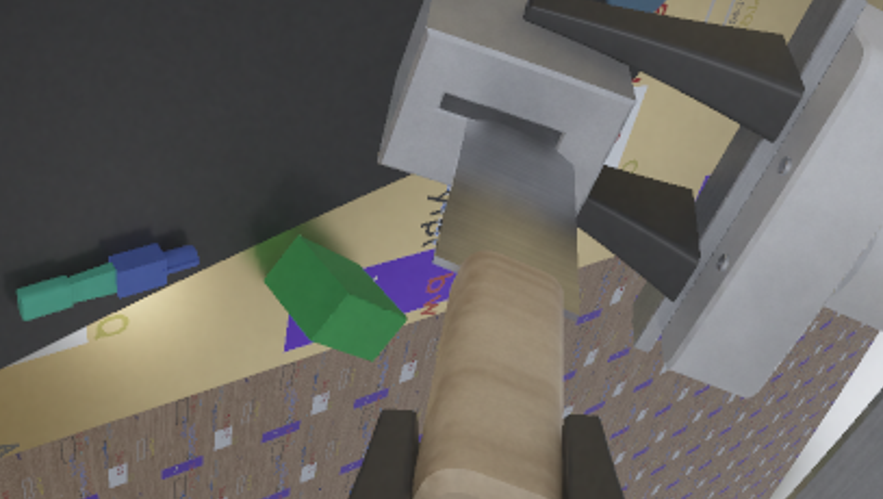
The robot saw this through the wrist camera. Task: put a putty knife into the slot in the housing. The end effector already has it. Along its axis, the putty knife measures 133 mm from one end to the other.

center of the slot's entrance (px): (500, 121)
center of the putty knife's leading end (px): (521, 133)
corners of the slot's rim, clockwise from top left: (444, 93), (562, 133), (555, 148), (438, 109)
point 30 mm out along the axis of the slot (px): (499, 189)
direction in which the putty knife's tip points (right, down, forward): [0.08, -0.53, 0.84]
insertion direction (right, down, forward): [0.03, -0.66, 0.75]
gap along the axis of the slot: 1.6 mm
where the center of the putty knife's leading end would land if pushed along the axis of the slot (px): (521, 129)
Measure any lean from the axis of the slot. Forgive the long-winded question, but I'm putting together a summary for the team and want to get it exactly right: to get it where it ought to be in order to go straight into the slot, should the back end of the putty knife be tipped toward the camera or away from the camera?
Away
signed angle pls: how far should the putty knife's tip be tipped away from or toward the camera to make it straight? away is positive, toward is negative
-9°
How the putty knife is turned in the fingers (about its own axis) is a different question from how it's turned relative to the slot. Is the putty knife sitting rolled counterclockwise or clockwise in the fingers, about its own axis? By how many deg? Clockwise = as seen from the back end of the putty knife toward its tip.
clockwise, 22°
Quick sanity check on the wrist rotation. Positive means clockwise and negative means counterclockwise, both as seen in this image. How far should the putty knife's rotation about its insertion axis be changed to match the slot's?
-3°
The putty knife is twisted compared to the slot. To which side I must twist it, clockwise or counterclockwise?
Counterclockwise
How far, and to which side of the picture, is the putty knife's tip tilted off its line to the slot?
2° to the right
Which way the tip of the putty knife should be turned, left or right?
It should be turned to the left.
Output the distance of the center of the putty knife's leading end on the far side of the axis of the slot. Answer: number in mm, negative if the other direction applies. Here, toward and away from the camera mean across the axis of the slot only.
2.3
